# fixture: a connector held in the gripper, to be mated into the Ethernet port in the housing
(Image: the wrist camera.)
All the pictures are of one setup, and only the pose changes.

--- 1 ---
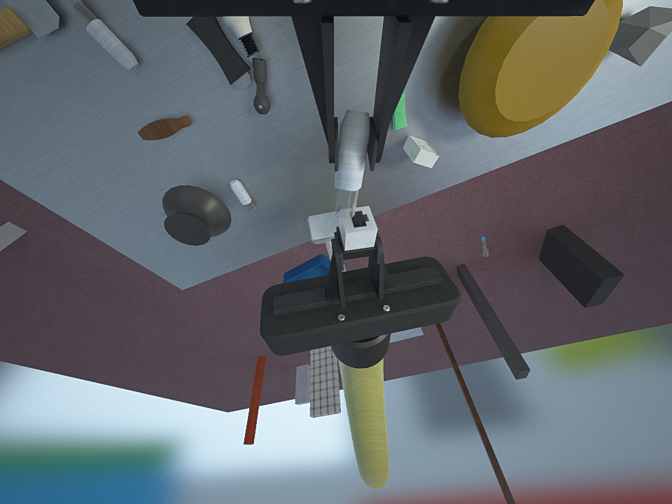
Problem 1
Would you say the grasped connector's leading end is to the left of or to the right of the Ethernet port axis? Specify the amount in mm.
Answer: 8.1 mm left

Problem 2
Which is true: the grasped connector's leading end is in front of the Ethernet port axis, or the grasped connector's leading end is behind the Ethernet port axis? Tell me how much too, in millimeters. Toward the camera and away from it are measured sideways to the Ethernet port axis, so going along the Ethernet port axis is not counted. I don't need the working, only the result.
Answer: 1.8 mm in front

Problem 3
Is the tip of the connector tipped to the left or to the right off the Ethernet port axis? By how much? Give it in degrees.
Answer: 4° left

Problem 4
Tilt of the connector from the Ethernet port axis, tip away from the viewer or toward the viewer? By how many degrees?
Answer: 24° toward

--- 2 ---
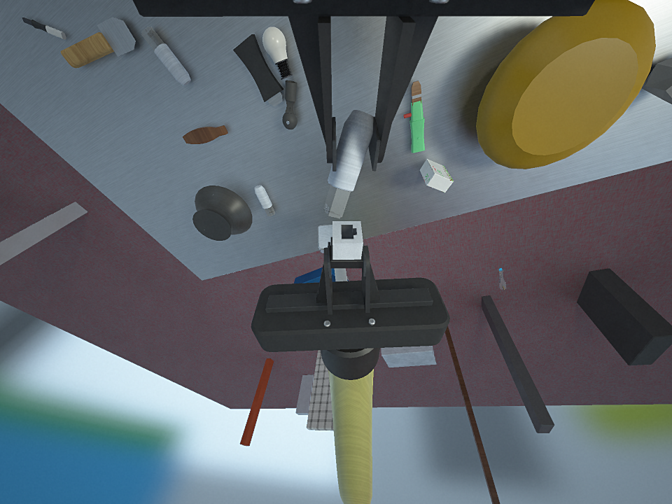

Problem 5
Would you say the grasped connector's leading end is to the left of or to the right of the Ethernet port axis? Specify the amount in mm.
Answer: 9.3 mm left

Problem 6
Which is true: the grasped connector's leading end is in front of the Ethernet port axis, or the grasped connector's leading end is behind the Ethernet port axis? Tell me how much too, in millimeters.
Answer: 4.9 mm in front

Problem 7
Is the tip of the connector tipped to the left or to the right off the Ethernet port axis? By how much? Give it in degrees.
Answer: 17° left

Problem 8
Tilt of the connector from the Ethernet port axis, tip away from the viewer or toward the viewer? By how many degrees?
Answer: 27° toward

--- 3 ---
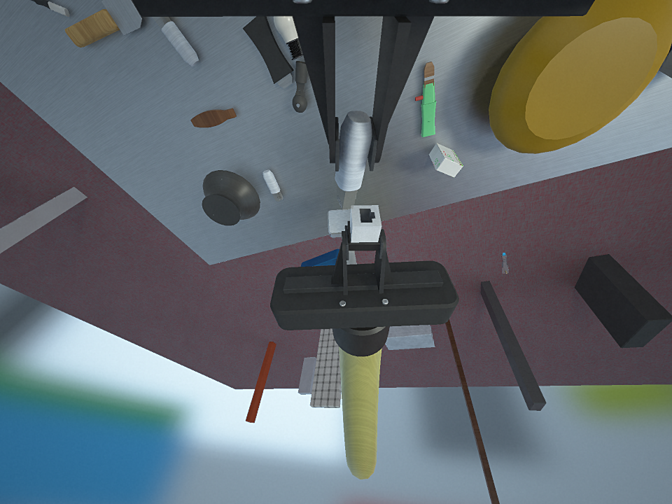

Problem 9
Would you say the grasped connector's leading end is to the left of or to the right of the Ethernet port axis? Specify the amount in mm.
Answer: 13.9 mm left

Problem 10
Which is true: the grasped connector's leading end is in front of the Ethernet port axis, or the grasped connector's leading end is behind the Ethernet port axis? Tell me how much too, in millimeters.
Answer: 3.5 mm in front

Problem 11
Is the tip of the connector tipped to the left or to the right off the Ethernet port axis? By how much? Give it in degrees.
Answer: 6° left

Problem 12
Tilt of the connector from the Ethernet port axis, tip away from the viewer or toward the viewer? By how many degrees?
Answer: 0°

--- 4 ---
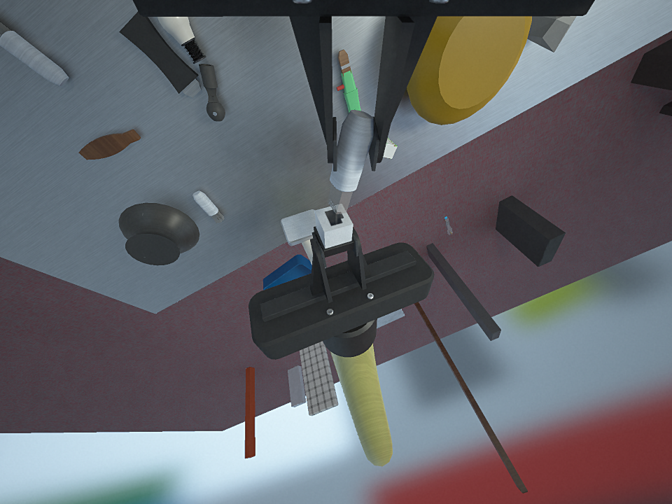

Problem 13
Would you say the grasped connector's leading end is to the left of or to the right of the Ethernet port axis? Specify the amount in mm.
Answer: 1.7 mm right

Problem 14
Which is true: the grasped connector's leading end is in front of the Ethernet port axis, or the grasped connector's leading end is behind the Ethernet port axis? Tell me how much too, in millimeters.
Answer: 0.1 mm in front

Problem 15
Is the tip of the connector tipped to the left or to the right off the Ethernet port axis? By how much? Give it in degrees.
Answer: 13° left

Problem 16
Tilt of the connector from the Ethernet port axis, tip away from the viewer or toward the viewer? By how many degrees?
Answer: 10° toward

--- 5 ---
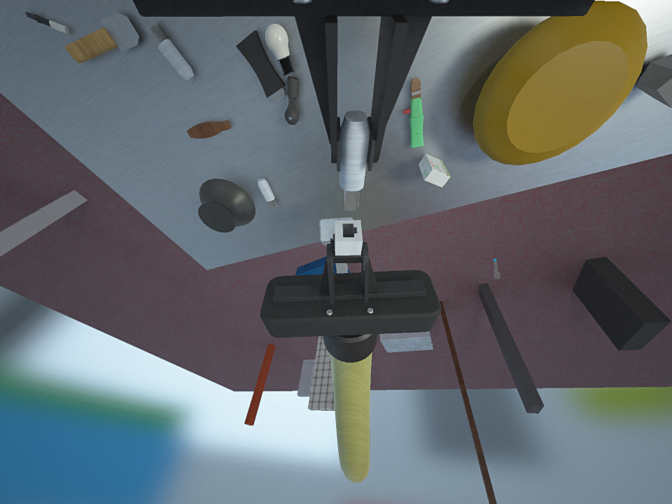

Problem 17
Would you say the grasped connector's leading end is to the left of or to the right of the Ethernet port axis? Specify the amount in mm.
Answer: 0.0 mm

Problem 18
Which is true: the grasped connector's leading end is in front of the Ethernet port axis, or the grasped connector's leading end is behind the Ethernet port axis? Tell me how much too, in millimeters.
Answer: 0.0 mm

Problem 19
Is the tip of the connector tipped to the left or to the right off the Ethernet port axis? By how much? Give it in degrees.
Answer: 0°

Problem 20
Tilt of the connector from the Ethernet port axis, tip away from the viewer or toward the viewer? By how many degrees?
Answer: 0°

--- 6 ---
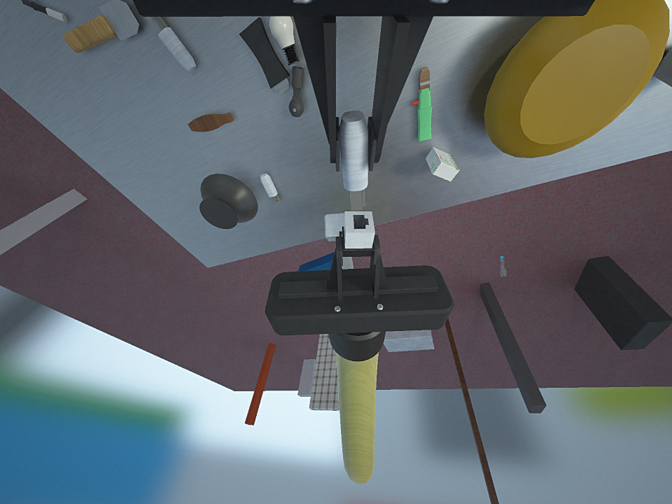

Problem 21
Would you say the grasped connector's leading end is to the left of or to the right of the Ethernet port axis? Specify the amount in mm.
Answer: 3.0 mm left

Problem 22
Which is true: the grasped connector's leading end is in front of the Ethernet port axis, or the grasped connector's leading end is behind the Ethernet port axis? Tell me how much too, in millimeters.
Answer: 0.2 mm behind

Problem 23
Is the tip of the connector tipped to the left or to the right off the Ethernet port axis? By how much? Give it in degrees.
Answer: 6° right

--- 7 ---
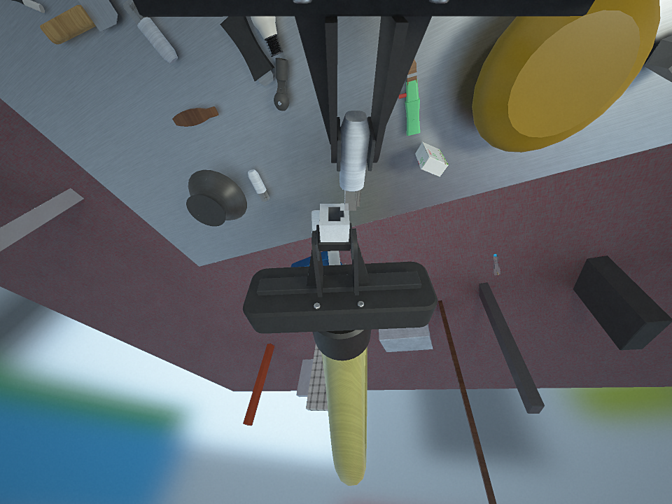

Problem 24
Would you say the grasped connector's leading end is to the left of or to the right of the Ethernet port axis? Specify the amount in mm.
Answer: 9.3 mm right

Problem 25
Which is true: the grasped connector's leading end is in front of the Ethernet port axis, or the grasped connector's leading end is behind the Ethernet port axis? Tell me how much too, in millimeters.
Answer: 1.6 mm behind

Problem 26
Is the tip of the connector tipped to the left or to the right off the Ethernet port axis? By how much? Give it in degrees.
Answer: 0°

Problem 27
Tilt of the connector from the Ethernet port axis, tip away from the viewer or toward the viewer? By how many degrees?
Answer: 0°
